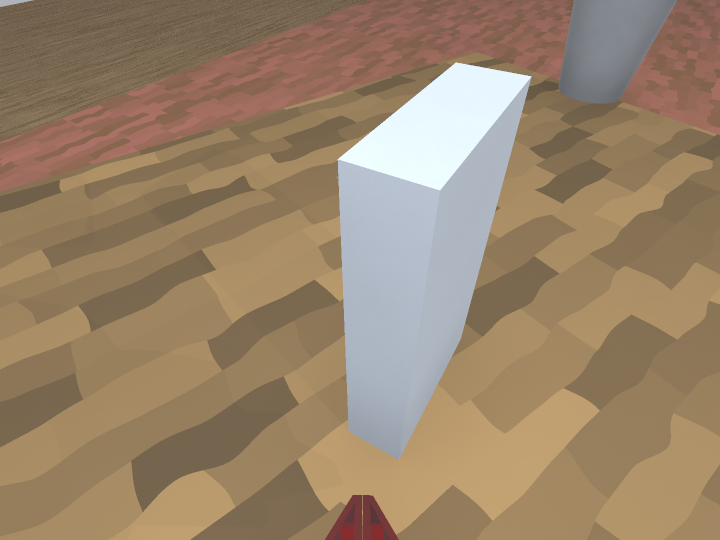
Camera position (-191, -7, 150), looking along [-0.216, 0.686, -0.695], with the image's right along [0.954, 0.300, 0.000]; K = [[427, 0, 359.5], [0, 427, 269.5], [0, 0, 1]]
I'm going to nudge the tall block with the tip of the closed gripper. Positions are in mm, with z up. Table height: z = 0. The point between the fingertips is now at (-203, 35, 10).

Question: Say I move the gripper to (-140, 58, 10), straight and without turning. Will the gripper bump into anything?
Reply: No.

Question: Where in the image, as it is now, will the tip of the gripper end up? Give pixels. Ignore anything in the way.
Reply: (582, 492)

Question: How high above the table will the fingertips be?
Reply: 10 mm
